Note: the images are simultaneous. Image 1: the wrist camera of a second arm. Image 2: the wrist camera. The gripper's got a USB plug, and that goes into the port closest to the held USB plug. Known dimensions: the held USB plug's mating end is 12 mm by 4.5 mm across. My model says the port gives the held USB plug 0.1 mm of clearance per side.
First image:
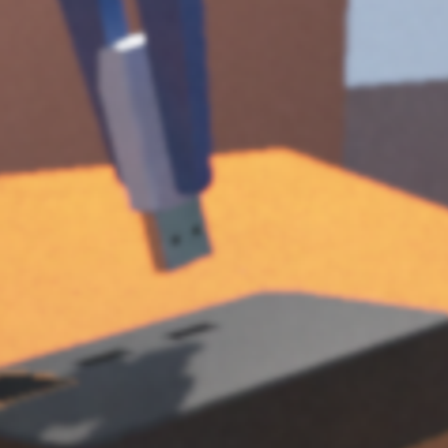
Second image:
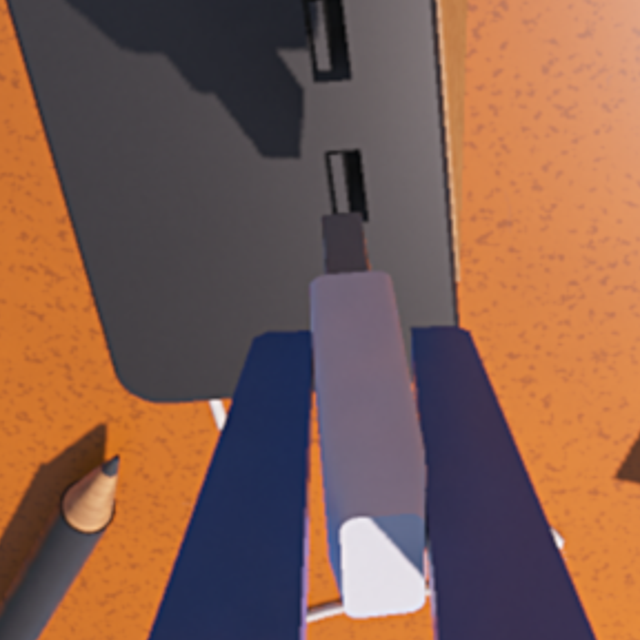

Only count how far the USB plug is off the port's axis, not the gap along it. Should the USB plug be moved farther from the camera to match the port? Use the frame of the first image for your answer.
Yes
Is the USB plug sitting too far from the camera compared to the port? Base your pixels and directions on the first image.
No
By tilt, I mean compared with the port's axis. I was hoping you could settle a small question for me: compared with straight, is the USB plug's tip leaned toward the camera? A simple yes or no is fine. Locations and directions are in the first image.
No
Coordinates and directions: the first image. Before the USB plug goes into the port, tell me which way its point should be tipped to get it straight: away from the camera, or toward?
Toward
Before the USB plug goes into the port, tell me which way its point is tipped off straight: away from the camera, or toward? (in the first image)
Away
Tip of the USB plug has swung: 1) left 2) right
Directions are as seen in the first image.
2
